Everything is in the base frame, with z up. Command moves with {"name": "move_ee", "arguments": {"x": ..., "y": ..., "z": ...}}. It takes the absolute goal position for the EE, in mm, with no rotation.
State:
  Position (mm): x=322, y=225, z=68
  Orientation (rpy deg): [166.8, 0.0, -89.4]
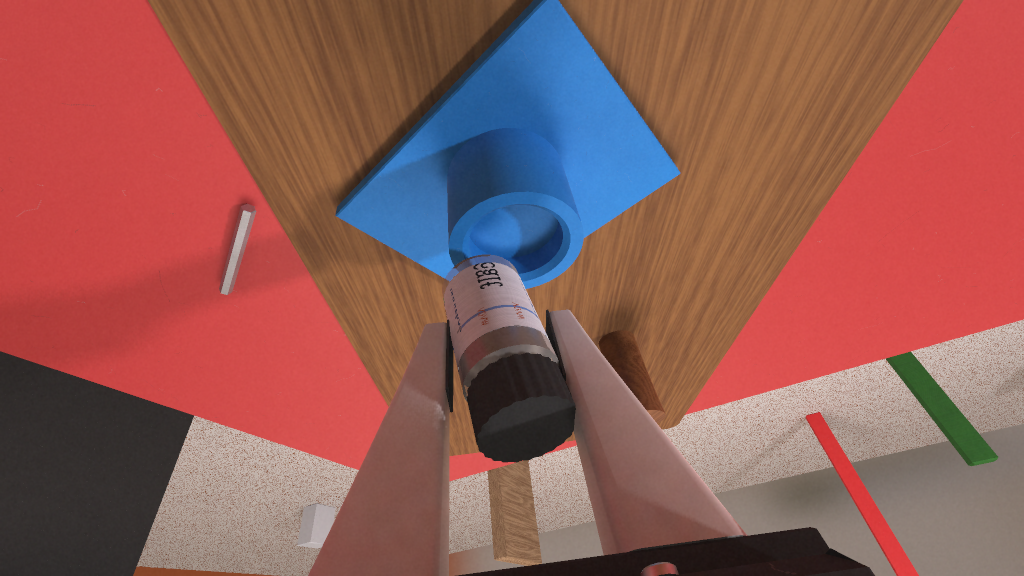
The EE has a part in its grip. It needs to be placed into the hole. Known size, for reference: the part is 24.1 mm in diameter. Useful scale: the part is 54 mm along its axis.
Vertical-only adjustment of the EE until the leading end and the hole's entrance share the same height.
{"name": "move_ee", "arguments": {"x": 322, "y": 225, "z": 59}}
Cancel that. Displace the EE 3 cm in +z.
{"name": "move_ee", "arguments": {"x": 322, "y": 225, "z": 98}}
